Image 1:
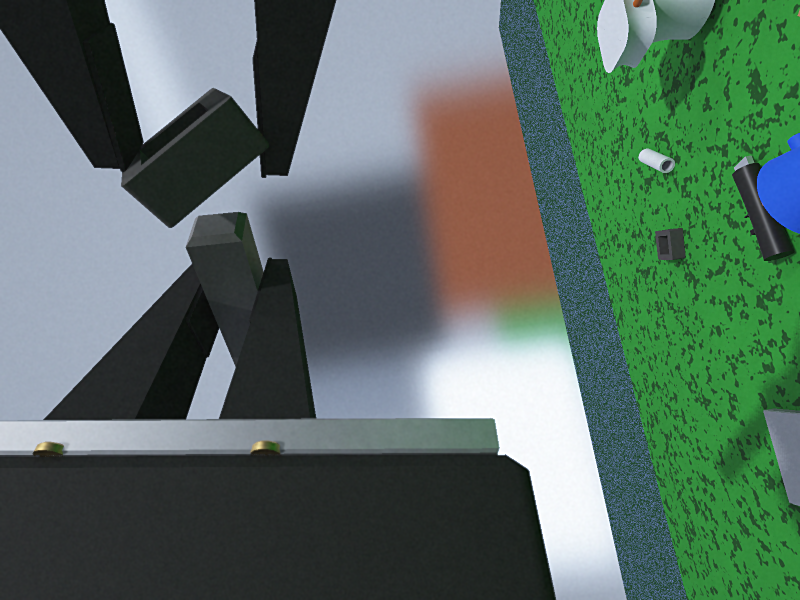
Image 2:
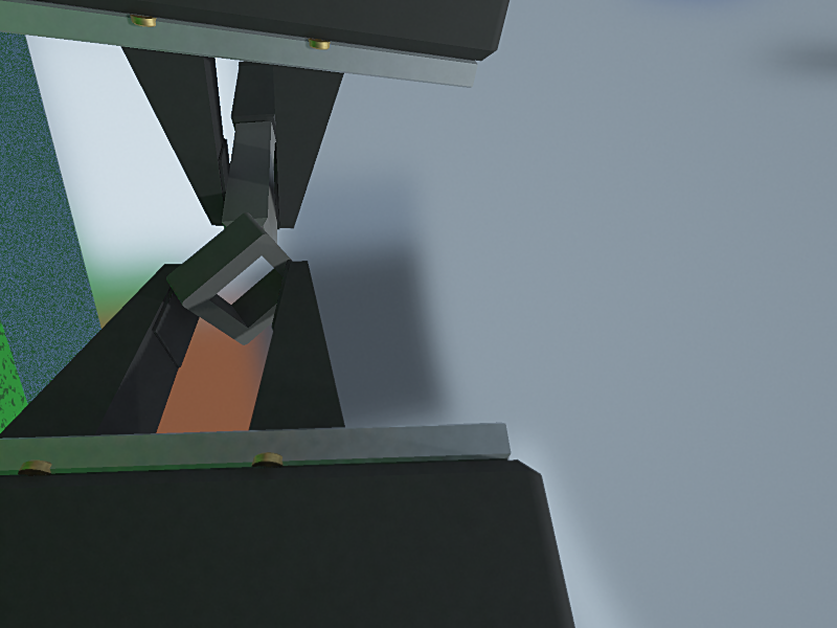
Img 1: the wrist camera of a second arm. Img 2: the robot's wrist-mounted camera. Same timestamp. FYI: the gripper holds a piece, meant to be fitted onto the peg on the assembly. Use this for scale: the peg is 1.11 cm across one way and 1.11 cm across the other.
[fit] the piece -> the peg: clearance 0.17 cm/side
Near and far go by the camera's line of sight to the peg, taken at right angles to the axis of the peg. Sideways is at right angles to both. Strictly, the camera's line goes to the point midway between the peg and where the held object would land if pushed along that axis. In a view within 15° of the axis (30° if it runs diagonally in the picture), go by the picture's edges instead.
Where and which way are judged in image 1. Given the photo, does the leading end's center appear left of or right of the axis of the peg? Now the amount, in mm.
2.4 mm right
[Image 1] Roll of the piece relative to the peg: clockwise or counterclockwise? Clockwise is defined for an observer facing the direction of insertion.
Counterclockwise
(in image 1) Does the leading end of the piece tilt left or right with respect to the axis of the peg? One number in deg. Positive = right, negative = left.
26
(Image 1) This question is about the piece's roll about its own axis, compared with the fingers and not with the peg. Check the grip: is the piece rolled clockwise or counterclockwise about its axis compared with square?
Counterclockwise
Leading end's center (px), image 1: (212, 173)
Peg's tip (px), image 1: (215, 224)
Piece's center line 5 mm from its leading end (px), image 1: (192, 152)
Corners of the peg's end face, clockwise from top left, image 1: (198, 215), (238, 211), (233, 232), (191, 237)
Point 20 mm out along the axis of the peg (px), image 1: (182, 128)
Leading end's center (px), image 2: (236, 270)
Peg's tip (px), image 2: (250, 240)
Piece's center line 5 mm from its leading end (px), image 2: (245, 282)
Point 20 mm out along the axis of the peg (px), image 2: (246, 296)
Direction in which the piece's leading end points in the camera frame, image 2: [-0.63, -0.60, 0.50]
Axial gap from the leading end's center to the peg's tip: 11.2 mm
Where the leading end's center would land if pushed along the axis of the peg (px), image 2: (239, 241)
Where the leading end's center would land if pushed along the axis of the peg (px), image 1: (228, 223)
